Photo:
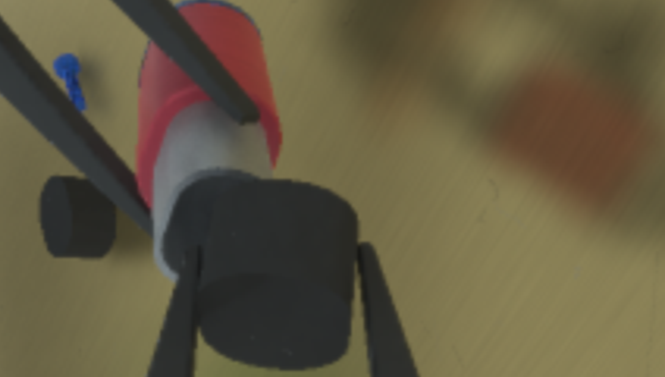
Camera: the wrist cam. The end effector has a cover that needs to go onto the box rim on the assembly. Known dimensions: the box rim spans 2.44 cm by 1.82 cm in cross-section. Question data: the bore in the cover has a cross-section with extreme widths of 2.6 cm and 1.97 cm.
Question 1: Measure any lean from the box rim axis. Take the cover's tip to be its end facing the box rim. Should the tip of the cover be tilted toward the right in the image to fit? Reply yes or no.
no

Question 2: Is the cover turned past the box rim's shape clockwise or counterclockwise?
counterclockwise

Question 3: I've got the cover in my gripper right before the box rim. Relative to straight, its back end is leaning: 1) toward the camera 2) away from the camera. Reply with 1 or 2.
2

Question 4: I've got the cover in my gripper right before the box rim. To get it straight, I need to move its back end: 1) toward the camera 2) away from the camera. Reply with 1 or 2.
1

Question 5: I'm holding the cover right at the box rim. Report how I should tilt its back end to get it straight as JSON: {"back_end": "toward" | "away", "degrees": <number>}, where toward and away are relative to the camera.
{"back_end": "toward", "degrees": 20}

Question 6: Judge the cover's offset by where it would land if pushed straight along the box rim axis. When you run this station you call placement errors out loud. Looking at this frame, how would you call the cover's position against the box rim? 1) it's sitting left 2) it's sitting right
2

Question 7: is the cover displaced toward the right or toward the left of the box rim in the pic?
toward the right

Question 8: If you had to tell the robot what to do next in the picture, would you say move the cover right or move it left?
I'd say move it left.

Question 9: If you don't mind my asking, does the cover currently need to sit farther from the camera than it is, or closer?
farther

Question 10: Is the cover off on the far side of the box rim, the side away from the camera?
No

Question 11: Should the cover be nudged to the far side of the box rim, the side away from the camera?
Yes
